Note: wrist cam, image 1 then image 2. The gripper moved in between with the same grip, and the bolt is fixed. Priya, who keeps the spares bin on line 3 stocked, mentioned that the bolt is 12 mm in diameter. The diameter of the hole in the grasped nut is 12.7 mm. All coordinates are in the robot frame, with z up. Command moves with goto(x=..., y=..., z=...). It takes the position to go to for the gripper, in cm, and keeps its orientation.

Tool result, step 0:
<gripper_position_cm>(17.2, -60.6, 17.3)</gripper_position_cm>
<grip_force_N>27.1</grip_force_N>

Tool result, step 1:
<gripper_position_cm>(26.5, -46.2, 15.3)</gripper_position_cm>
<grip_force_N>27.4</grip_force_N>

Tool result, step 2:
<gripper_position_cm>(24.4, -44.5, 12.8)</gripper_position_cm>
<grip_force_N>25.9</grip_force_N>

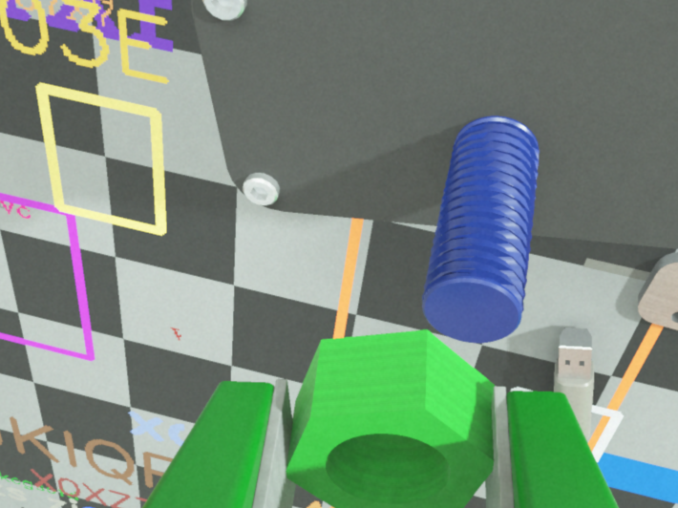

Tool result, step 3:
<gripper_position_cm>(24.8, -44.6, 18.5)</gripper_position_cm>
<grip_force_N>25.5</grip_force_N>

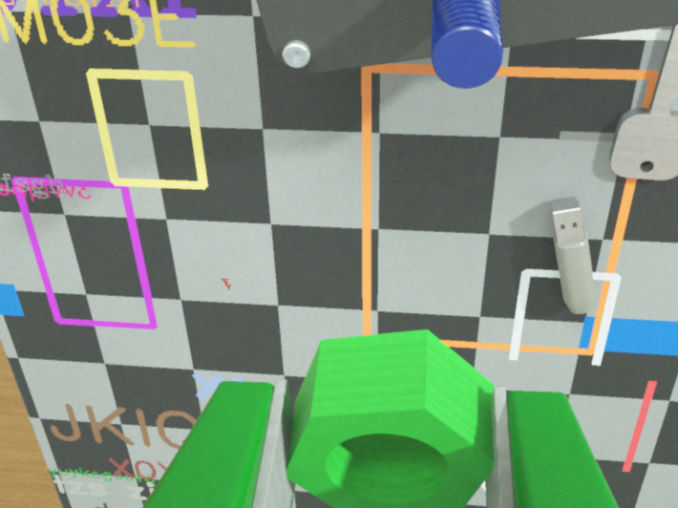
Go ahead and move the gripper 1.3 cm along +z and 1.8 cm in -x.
goto(x=23.0, y=-44.6, z=19.8)
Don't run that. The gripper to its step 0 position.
goto(x=17.2, y=-60.6, z=17.3)
